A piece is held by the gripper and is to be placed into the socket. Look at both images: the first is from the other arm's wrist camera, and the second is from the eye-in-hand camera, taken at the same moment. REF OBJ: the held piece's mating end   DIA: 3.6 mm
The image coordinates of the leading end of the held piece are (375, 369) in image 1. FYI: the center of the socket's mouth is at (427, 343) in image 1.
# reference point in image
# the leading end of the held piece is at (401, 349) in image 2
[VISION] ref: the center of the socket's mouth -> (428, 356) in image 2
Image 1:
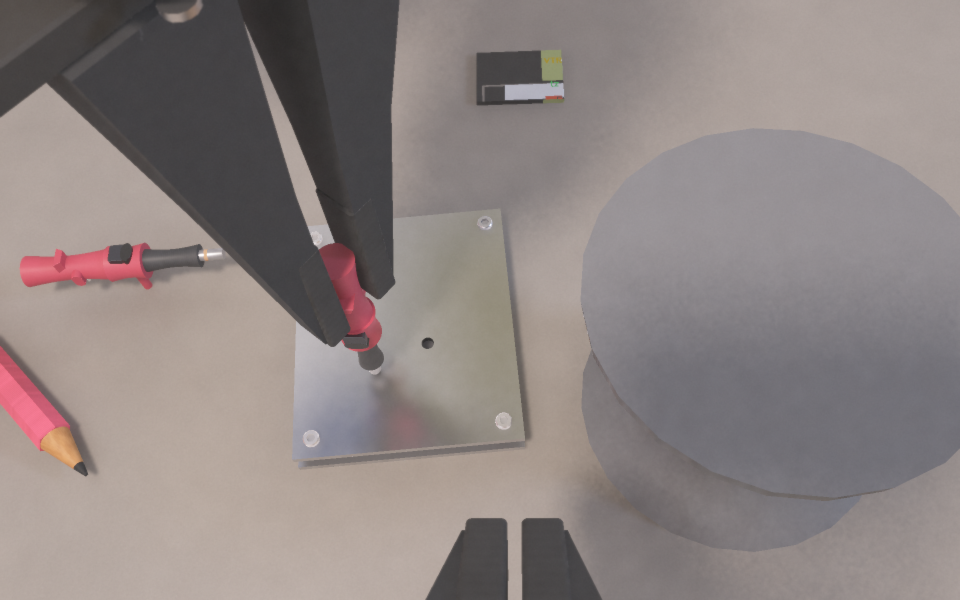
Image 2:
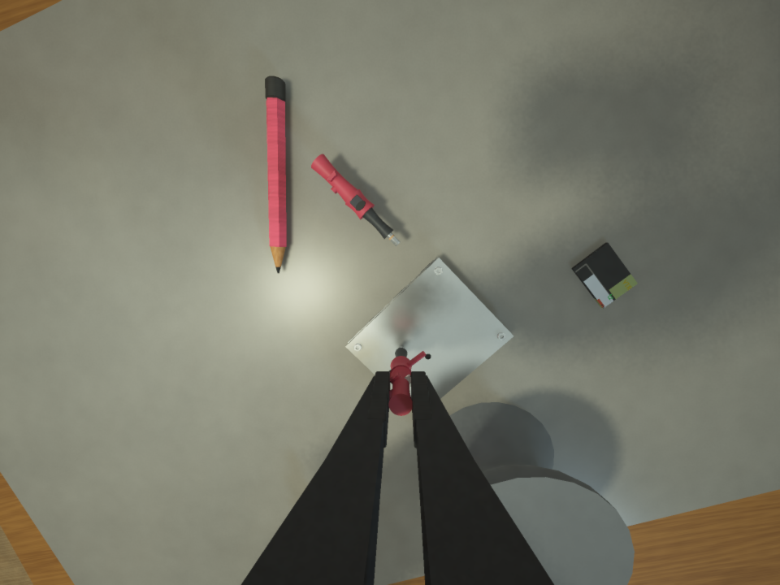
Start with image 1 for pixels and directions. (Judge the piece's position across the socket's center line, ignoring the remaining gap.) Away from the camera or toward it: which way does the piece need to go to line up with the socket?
away
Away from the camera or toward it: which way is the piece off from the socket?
toward
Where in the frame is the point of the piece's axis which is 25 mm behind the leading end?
(360, 331)
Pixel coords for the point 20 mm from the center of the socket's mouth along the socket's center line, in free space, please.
(420, 312)
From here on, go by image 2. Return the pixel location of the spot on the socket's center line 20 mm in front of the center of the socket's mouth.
(431, 370)
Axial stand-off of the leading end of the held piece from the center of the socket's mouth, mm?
2.2 mm
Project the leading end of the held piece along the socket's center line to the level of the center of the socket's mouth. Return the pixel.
(401, 347)
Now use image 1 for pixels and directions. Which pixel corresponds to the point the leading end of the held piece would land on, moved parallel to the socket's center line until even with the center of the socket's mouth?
(376, 372)
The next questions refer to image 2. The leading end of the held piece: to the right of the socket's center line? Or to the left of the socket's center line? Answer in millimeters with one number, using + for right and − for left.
-15.9
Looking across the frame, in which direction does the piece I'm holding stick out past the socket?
To the left.
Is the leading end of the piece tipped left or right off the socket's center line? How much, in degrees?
0 deg
